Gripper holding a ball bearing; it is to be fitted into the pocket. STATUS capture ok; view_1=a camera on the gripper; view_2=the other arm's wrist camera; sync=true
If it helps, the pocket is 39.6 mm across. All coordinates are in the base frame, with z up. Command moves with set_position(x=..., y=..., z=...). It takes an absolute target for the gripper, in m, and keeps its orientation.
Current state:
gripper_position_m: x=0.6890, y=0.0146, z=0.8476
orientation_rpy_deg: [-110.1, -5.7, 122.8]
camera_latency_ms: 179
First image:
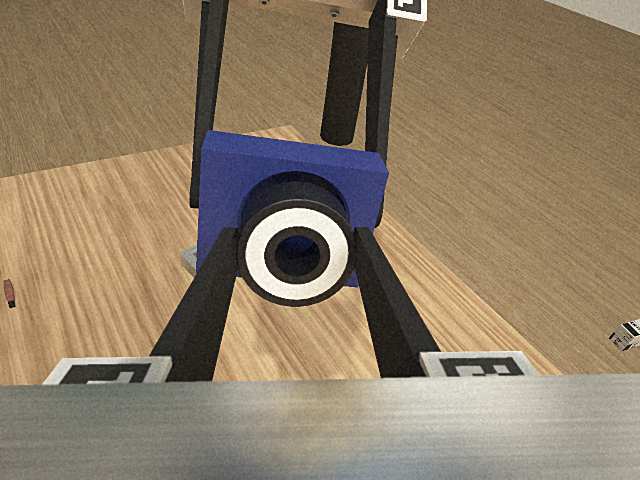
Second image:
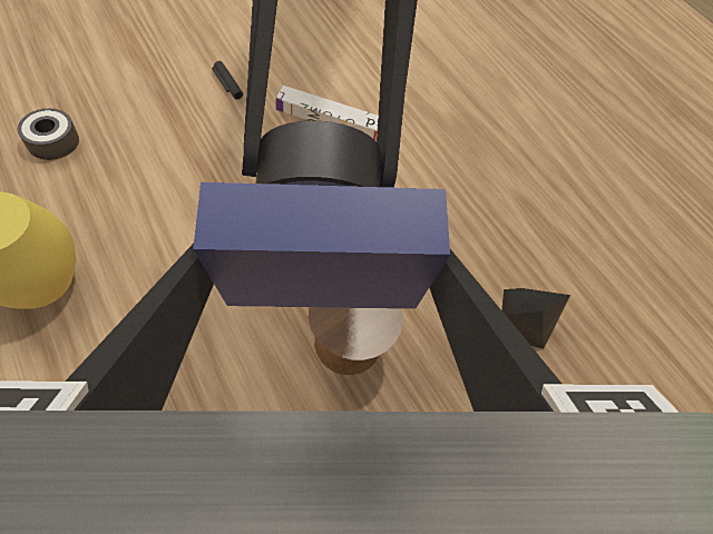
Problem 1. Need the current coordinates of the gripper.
x=0.6890, y=0.0146, z=0.8476

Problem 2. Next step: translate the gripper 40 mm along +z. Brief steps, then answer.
Now at x=0.6890, y=0.0146, z=0.8476
Move by x=0.0000, y=0.0000, z=0.0400
x: 0.6890 + 0.0000 = 0.6890
y: 0.0146 + 0.0000 = 0.0146
z: 0.8476 + 0.0400 = 0.8876
Answer: set_position(x=0.6890, y=0.0146, z=0.8876)

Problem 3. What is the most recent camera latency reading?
179 ms
